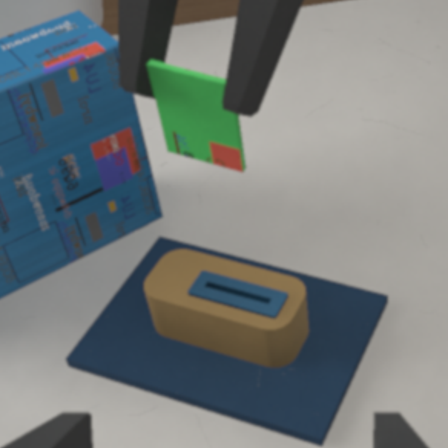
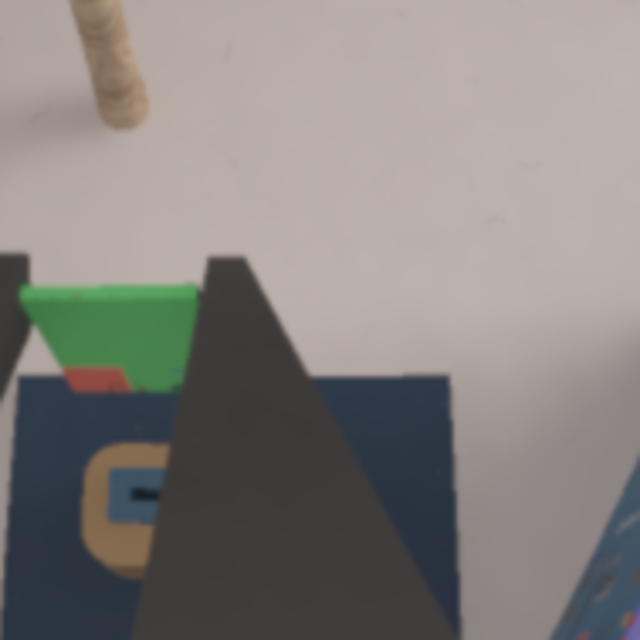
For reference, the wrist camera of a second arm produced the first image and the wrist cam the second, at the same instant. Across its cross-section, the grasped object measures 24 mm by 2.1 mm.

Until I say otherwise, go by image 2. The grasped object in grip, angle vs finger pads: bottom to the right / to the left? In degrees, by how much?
Right, 5 deg

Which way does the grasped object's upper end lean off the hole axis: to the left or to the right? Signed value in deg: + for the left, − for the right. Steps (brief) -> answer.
Bottom at (150, 385)
30 mm back along its center line: (109, 298)
If it were straight, that would be at (122, 320)
The difference has a component of 14.0 px to the left
At about 7.45 px/mm, that's 14.0 / 7.45 = 1.9 mm
Its upper end leans asin(1.9 / 30) = 4° that way, so its bottom points to the right
So: 4

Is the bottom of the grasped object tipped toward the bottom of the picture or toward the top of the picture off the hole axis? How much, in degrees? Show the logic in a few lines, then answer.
Bottom at (150, 385)
30 mm back along its center line: (109, 298)
If it were straight, that would be at (122, 320)
The difference has a component of 22.6 px toward the top of the picture
At about 7.06 px/mm, that's 22.6 / 7.06 = 3.2 mm
Its upper end leans asin(3.2 / 30) = 6° that way, so its bottom points toward the bottom of the picture
So: Down, 6 deg

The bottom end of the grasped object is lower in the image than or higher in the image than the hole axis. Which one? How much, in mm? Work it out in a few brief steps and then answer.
Bottom at (150, 385), hole at (190, 495)
Gap along the axis ≈ 61.6 mm
Pushed straight in, it lands at (189, 471)
Its miss has a component of 24.2 px toward the top of the picture
Scale that way ≈ 4.81 px/mm
Offset = 24.2 / 4.81 = 5.0 mm
So: Higher, 5.0 mm

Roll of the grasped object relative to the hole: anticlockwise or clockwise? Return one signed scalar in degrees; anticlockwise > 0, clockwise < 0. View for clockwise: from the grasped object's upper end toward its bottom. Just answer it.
0

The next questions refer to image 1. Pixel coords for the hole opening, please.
(237, 292)

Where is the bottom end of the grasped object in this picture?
(206, 160)

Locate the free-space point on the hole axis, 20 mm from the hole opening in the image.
(230, 251)

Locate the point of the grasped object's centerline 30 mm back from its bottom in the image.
(191, 78)

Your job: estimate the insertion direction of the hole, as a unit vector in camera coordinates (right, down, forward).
[0.02, 0.70, 0.71]

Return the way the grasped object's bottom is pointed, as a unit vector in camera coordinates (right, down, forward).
[0.00, 0.61, 0.80]

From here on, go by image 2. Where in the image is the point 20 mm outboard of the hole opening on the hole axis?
(180, 474)

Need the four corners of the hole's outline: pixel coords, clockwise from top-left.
(130, 488), (252, 489), (252, 502), (129, 500)

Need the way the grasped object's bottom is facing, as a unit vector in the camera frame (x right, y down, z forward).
[0.09, 0.62, 0.78]

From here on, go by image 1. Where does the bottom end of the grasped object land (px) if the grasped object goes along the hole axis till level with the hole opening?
(232, 303)
